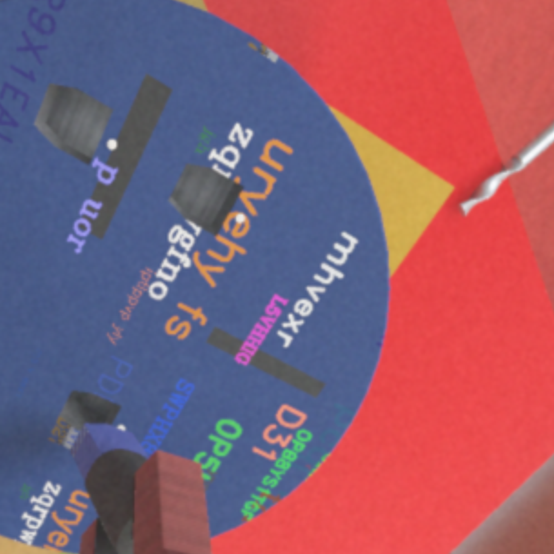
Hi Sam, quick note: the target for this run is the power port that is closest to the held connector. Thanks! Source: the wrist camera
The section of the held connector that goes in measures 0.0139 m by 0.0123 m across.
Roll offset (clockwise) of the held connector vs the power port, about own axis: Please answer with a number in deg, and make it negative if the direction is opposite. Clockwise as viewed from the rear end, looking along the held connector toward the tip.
3
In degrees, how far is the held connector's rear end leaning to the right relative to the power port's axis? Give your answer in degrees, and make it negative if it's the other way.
21
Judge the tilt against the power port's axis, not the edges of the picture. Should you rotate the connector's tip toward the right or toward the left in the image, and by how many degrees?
Toward the right, 21°
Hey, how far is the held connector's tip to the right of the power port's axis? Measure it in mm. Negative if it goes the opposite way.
4
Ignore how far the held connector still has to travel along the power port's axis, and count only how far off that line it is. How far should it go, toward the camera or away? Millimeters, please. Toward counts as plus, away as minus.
+2 mm
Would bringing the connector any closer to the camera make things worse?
No
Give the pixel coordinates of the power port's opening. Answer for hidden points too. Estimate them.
(89, 413)
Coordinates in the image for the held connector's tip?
(99, 444)
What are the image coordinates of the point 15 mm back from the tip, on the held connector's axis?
(116, 474)
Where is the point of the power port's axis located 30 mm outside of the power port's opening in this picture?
(76, 471)
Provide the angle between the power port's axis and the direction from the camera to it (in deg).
28
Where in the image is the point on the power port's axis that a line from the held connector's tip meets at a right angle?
(84, 436)
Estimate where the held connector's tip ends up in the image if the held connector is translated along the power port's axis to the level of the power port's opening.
(103, 421)
